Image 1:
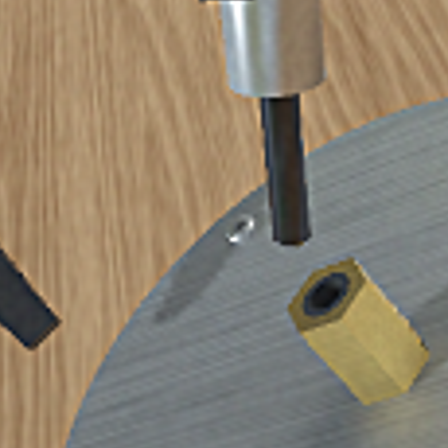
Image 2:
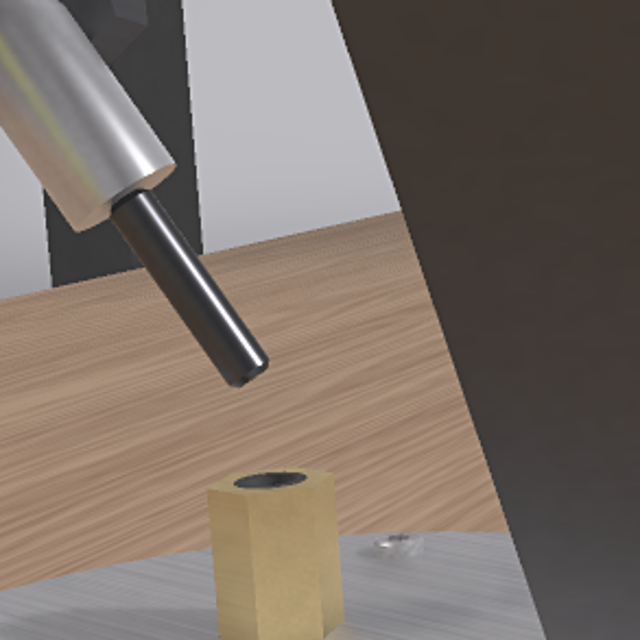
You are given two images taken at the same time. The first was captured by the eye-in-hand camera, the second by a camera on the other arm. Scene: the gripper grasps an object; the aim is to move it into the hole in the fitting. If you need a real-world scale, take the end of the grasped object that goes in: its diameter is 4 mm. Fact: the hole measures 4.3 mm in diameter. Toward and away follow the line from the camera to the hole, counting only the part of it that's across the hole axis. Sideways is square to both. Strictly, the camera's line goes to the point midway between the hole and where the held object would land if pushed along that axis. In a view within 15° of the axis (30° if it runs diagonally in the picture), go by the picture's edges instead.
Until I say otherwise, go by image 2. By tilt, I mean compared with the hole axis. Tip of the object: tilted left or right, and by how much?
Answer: Right by 30°

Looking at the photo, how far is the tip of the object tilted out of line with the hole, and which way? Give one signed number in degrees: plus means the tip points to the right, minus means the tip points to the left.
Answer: 30°

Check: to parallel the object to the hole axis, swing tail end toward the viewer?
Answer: Yes

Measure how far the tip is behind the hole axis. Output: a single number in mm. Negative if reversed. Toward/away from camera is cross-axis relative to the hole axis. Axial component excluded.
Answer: 1
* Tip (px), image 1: [292, 241]
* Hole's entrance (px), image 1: [325, 294]
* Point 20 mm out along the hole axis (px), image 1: [214, 169]
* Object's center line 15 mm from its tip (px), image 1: [279, 106]
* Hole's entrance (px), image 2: [270, 480]
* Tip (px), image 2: [253, 378]
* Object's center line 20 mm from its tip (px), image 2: [111, 177]
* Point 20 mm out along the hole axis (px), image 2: [251, 237]
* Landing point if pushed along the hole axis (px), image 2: [261, 477]
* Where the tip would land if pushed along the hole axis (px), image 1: [337, 292]

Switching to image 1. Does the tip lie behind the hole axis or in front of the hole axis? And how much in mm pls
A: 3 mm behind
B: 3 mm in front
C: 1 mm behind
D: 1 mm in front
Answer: D

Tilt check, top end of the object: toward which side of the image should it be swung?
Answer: Left
